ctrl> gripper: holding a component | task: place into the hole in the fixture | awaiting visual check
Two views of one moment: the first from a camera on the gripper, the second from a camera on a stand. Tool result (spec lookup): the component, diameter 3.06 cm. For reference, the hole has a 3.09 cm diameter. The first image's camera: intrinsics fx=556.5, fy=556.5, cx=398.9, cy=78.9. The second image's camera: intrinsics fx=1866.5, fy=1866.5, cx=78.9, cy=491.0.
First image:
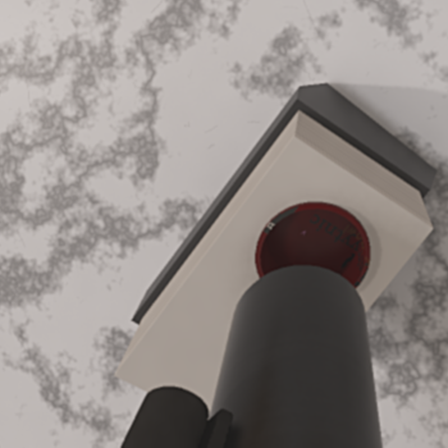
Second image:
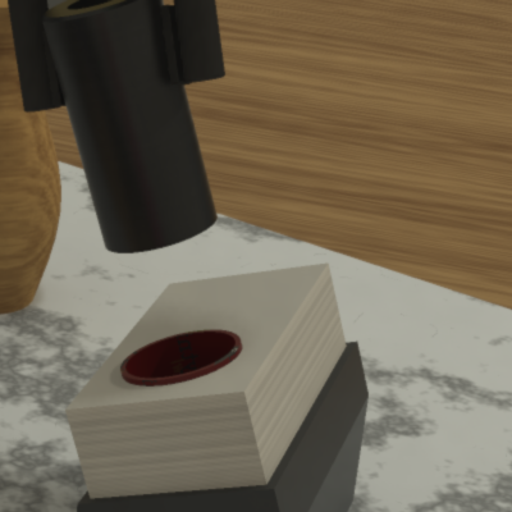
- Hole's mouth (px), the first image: (313,257)
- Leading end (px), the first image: (300,325)
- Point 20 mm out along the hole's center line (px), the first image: (311,297)
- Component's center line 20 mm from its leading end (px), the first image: (296,391)
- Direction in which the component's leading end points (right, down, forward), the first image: [-0.14, -0.22, 0.97]
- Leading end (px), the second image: (160,231)
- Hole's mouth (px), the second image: (180,354)
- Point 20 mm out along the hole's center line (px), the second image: (162,286)
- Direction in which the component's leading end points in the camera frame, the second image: [0.27, 0.88, 0.39]
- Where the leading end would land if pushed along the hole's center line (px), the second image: (192,355)
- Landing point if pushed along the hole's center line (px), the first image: (305,245)
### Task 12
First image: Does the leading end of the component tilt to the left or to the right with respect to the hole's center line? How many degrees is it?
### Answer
1° left
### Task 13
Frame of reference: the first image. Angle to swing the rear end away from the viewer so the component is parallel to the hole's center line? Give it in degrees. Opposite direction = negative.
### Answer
0
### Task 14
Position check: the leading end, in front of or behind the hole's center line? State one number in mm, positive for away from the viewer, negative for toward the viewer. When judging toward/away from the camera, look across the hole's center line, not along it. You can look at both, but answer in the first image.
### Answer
-4
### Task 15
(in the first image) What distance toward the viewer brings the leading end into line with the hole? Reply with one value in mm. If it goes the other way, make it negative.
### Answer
-4
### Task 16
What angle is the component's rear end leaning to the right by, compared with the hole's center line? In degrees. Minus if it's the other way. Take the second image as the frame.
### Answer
-1
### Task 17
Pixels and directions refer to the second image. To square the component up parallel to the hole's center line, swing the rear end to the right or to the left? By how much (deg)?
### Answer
1° right
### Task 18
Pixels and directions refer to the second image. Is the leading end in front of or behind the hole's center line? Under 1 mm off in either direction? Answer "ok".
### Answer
In front
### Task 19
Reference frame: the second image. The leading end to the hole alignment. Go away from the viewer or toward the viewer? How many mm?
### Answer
3 mm away
